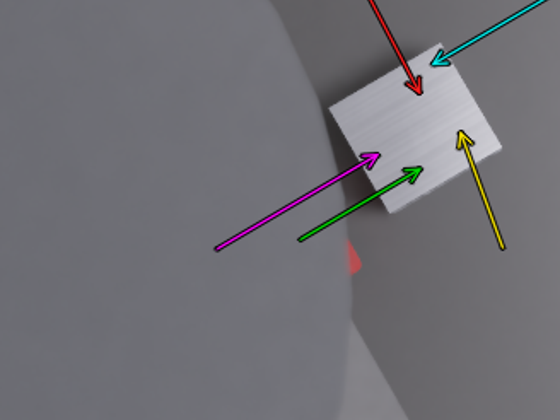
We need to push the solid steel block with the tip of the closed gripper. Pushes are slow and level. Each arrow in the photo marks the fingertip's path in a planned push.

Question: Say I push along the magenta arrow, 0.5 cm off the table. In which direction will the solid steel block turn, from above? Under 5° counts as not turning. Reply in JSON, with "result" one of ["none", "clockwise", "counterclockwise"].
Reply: {"result": "none"}
